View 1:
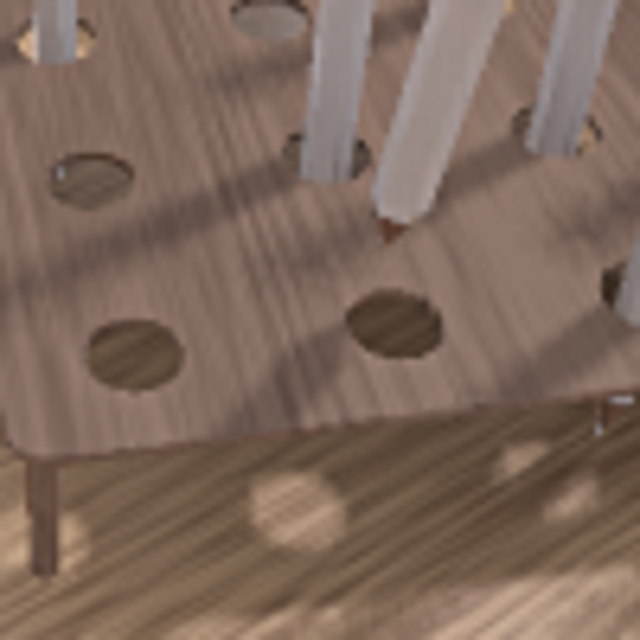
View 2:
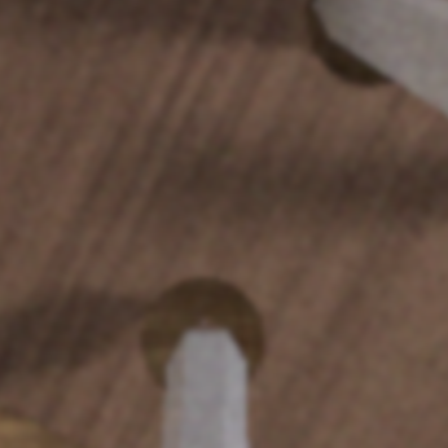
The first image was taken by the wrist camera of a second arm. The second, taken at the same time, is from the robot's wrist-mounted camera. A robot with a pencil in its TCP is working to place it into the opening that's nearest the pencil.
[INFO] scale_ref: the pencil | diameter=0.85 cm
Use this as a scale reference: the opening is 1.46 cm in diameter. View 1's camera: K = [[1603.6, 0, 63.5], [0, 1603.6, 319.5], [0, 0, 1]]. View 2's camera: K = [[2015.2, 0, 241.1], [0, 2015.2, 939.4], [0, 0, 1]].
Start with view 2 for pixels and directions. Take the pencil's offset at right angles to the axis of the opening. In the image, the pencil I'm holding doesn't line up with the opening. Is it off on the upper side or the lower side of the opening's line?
upper
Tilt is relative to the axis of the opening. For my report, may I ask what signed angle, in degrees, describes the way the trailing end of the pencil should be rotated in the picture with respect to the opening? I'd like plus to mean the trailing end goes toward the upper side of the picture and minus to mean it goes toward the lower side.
+11°
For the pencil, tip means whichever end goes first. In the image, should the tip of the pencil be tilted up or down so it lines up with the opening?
down
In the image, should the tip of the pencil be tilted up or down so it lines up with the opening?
down
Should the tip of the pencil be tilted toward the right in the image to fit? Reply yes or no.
no
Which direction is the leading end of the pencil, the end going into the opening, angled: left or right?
right
